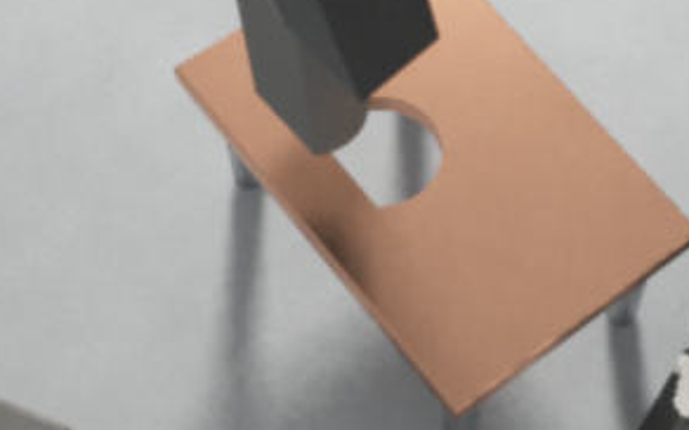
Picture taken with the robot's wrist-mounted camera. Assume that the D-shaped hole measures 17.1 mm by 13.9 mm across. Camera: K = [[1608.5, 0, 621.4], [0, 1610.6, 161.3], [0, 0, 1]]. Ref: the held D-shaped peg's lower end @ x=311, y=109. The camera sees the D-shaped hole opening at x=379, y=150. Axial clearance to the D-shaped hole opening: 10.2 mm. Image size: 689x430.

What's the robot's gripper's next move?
Turn the held D-shaped peg 3° clockwise, as seen from its tail end. Shift the held D-shaped peg 8.4 mm right and 1.4 mm closer to the camera. Then push it straight in.
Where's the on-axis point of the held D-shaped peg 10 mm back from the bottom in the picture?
x=305, y=69
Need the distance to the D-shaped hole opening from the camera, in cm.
22.2 cm
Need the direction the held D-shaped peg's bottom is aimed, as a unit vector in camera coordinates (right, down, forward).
[-0.10, 0.46, 0.88]
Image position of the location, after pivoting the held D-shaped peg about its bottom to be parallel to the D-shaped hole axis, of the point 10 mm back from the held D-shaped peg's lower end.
x=306, y=69
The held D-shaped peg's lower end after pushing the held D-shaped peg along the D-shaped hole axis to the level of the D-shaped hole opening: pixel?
x=316, y=146
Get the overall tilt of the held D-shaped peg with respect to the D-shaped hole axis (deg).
1°
